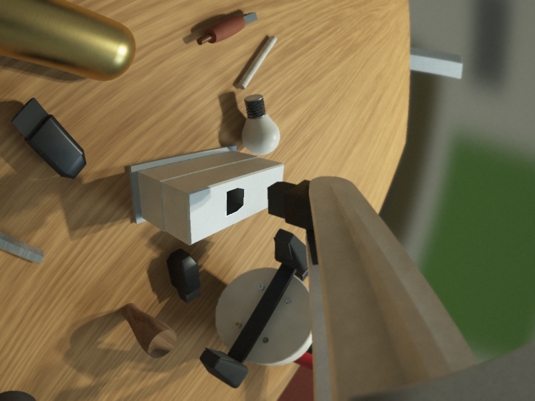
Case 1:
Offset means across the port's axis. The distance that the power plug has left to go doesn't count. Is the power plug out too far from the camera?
No
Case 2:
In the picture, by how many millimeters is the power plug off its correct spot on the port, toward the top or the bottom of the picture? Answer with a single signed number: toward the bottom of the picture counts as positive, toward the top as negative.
-9 mm
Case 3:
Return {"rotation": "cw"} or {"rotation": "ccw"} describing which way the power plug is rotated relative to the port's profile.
{"rotation": "ccw"}
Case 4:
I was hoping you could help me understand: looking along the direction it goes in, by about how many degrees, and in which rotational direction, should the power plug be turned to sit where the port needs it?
7.5° clockwise
